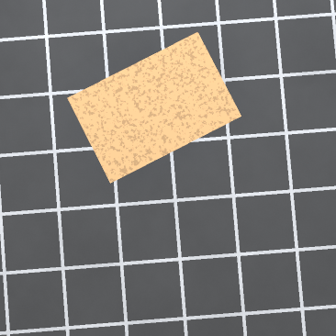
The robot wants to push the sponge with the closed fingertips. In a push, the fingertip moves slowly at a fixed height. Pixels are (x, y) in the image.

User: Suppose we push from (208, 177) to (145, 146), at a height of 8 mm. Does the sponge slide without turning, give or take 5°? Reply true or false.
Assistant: false
